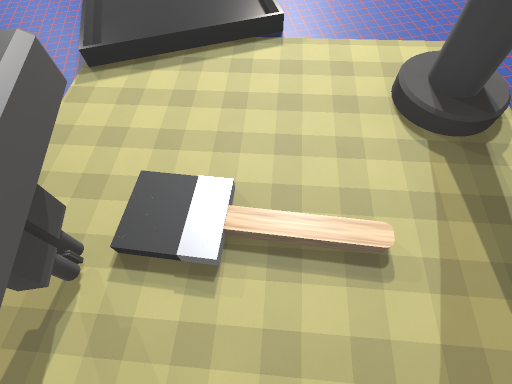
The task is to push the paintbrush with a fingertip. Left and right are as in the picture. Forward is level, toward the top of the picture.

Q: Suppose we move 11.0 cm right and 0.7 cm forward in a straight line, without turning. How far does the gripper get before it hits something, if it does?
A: About 1.8 cm
